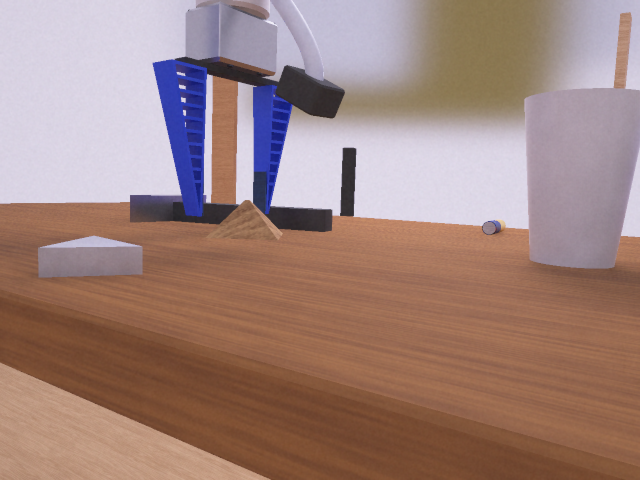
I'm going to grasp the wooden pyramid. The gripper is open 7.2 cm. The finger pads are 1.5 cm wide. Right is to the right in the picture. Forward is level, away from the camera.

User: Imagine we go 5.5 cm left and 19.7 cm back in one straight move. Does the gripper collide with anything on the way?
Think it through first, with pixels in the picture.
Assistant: Path of the gripper's tip: (229, 214) to (51, 232)
Height above the table: 1.7 cm to 1.7 cm
After 2.5 cm, a finger hits the wooden pyramid at (253, 214).
Answer: Yes
